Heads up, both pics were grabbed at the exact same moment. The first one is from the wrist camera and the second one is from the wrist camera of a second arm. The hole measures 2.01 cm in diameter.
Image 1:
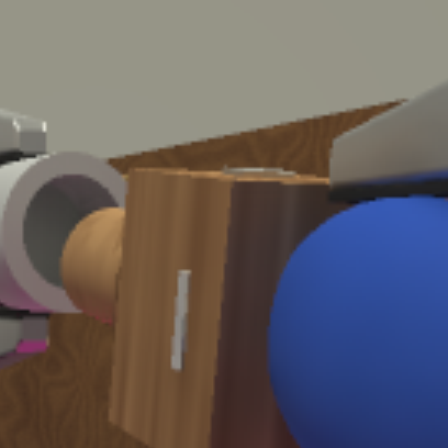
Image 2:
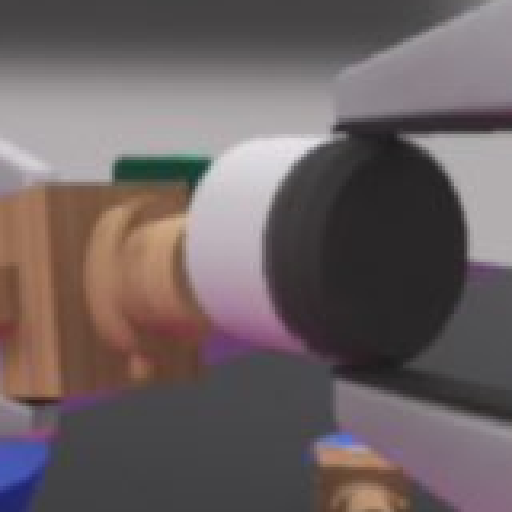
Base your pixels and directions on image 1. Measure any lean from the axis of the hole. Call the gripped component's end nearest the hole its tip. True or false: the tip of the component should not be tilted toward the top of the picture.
True

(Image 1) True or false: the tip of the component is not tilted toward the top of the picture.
False

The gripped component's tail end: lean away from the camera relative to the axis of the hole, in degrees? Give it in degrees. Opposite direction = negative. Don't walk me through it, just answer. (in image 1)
-1

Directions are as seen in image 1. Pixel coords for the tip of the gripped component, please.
(107, 262)

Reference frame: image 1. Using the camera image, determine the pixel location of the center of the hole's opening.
(74, 232)

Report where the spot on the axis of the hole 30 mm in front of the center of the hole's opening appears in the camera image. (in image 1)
(174, 225)

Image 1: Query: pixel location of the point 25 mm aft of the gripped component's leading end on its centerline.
(196, 291)

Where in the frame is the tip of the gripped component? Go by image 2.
(219, 270)

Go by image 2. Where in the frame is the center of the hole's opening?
(268, 240)

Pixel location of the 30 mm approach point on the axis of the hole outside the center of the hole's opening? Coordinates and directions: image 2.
(149, 227)

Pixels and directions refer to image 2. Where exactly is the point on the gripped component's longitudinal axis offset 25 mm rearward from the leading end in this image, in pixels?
(132, 282)

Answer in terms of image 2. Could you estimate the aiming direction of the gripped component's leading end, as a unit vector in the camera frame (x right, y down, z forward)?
[0.49, -0.17, -0.86]

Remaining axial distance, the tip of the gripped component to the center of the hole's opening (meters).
0.0117 m

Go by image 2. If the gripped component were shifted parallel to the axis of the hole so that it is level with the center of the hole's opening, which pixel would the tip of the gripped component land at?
(271, 278)

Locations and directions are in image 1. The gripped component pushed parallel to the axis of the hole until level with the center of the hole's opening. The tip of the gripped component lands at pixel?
(72, 263)

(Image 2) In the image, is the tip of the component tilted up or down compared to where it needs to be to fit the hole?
up

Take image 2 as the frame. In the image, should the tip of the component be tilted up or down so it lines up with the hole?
down
